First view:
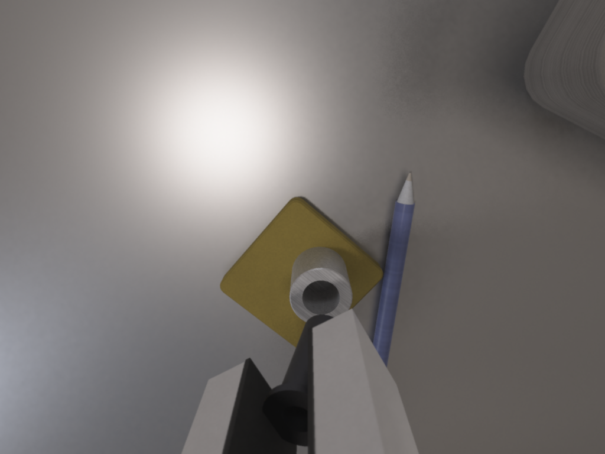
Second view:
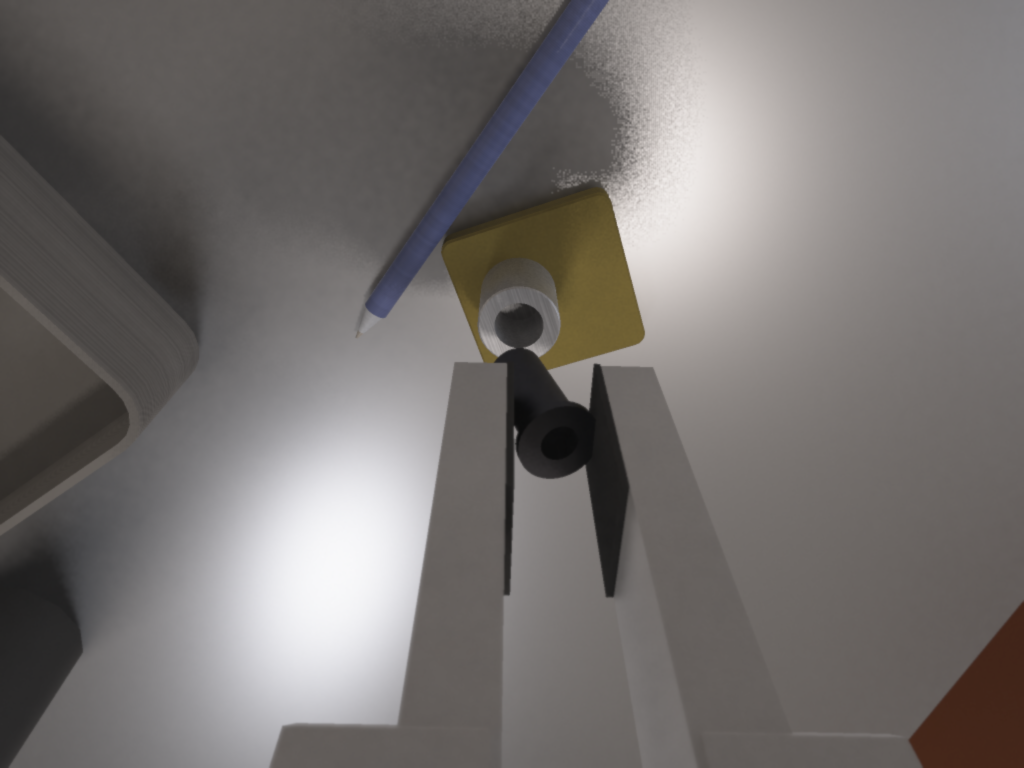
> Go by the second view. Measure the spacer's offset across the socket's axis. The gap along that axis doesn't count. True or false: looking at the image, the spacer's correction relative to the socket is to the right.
True

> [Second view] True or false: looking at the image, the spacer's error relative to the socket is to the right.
False

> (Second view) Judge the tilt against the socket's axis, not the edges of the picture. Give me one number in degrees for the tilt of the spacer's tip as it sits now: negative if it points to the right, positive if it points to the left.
+15.9°

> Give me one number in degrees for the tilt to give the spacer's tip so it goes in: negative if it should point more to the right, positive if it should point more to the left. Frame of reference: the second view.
-15.9°

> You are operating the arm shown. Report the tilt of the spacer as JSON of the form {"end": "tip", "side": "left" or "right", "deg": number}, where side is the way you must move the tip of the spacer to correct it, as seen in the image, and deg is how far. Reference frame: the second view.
{"end": "tip", "side": "right", "deg": 15.9}
